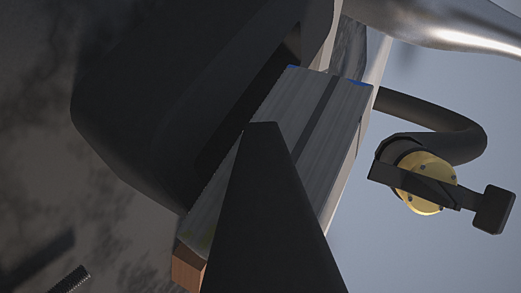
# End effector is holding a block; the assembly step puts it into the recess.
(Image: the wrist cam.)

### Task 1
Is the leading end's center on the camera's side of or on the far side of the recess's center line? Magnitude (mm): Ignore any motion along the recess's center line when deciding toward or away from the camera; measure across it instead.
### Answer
Camera's side, 4 mm
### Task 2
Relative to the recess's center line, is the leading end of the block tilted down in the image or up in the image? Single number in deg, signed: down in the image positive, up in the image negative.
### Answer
1
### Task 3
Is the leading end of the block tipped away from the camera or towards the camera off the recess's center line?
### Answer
Away
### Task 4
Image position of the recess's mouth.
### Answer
(259,100)
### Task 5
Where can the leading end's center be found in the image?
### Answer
(246,154)
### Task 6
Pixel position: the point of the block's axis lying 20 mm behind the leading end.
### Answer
(331,185)
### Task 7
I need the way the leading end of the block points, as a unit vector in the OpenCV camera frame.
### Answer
[-0.89, -0.27, 0.36]
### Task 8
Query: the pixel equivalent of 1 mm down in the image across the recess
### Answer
4.2
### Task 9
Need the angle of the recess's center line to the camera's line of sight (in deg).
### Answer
67°
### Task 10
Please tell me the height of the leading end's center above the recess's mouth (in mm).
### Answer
3 mm
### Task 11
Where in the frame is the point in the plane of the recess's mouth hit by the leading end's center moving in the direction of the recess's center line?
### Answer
(233,149)
